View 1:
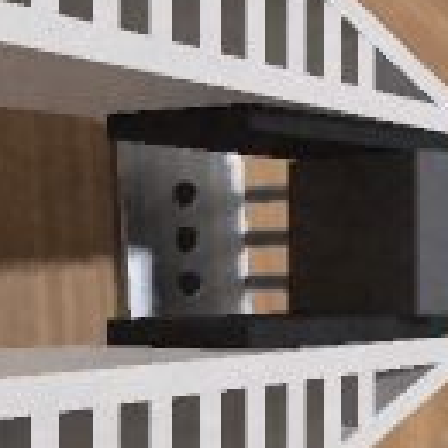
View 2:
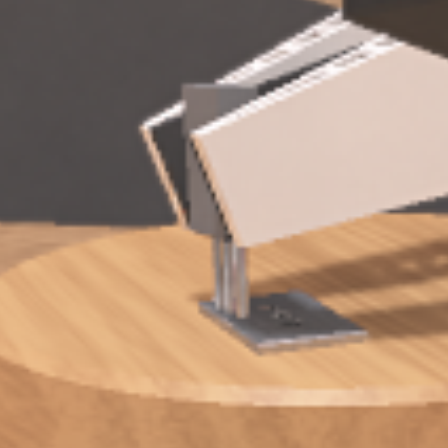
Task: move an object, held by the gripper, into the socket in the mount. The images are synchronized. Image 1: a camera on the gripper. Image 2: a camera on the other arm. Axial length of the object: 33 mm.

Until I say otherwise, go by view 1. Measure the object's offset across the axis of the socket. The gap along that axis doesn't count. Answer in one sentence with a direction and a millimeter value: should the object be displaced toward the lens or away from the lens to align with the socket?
It should be displaced 8 mm toward the lens.
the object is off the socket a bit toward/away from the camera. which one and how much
away, 8 mm
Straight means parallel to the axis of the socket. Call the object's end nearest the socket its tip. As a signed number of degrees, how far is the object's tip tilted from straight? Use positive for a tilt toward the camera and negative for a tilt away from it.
-3.1°
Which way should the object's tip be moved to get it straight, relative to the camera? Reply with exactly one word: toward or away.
toward
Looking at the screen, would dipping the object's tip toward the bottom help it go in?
Yes
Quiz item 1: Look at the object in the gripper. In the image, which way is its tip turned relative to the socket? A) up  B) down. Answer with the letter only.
A
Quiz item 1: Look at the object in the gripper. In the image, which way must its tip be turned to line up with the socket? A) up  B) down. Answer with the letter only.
B
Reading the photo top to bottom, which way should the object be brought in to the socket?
Toward the top
